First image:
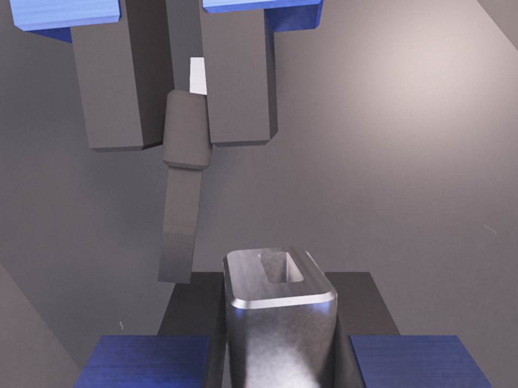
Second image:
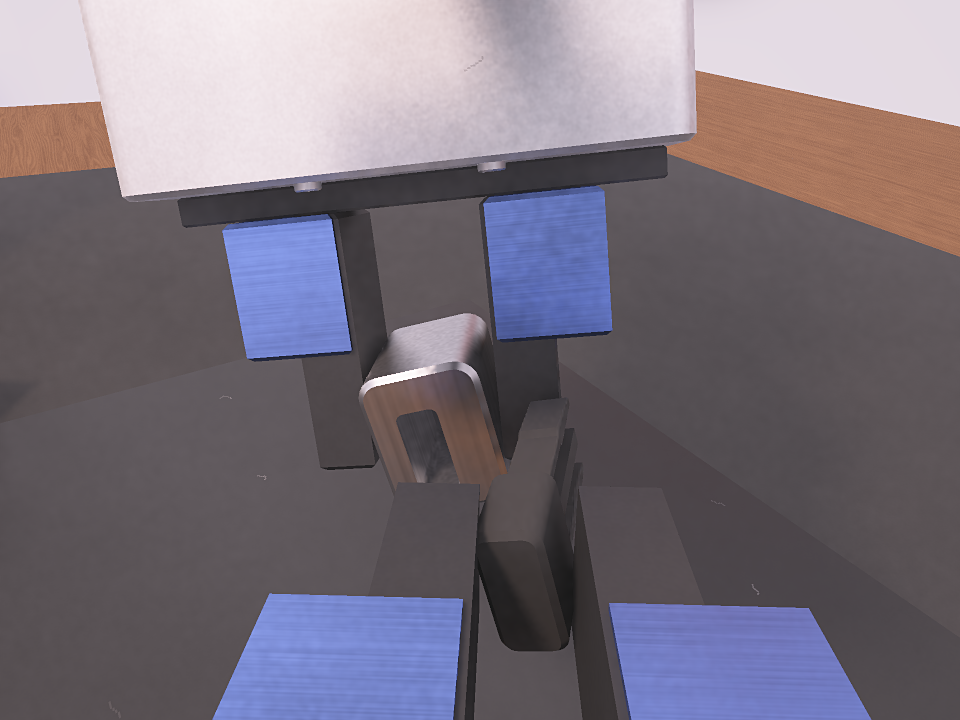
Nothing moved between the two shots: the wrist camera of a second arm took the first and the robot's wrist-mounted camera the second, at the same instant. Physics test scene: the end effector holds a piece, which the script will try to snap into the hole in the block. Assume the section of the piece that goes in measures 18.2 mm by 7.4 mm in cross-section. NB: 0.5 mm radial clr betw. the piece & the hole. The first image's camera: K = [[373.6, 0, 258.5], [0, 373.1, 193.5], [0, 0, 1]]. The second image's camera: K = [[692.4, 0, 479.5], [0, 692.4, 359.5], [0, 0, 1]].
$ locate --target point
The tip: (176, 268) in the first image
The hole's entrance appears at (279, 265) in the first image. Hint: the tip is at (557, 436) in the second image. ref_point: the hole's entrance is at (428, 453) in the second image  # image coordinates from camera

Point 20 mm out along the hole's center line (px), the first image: (278, 189)
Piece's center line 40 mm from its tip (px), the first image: (193, 106)
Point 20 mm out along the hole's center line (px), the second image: (412, 513)
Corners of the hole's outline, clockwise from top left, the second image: (393, 416), (435, 407), (462, 489), (422, 497)
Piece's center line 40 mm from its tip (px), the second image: (522, 585)
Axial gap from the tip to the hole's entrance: 1 mm
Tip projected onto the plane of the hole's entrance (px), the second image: (557, 434)
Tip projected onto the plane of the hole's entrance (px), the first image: (177, 272)

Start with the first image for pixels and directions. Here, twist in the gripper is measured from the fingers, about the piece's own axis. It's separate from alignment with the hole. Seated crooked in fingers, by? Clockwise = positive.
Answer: -14.5°

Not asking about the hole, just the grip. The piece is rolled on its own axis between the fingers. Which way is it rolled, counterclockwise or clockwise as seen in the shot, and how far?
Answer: Counterclockwise, 14.5°

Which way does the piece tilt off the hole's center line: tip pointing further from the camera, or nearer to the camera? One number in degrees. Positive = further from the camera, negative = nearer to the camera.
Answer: -1.2

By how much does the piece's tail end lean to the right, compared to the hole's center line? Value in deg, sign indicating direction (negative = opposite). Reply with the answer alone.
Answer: +9.3

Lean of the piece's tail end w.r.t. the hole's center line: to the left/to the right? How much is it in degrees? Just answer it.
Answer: Right, 9.3°

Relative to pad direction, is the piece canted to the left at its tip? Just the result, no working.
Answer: Yes

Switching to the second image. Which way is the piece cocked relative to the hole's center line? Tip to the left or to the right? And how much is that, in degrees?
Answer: Right, 8.6°

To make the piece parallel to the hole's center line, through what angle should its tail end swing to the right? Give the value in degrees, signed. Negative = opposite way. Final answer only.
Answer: +8.6
